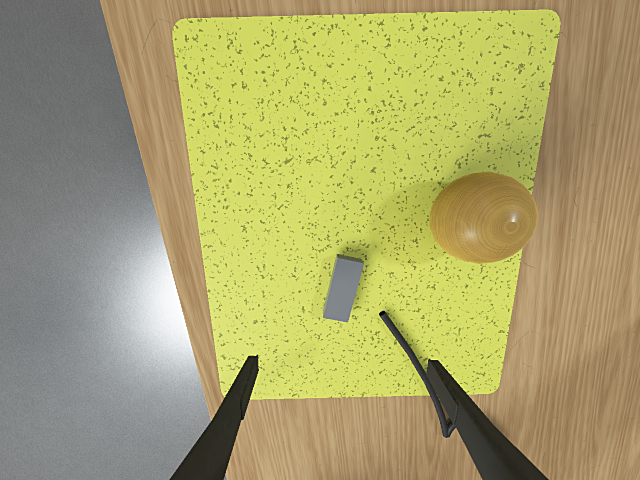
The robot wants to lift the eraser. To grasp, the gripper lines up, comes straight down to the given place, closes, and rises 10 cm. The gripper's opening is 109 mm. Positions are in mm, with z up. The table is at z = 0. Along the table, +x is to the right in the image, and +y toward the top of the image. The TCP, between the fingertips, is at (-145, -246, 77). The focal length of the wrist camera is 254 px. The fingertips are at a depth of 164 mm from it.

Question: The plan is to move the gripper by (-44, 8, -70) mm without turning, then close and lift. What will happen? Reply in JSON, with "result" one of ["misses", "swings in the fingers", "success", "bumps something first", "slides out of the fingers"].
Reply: {"result": "bumps something first"}

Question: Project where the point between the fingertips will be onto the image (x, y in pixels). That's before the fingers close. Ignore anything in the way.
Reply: (287, 301)
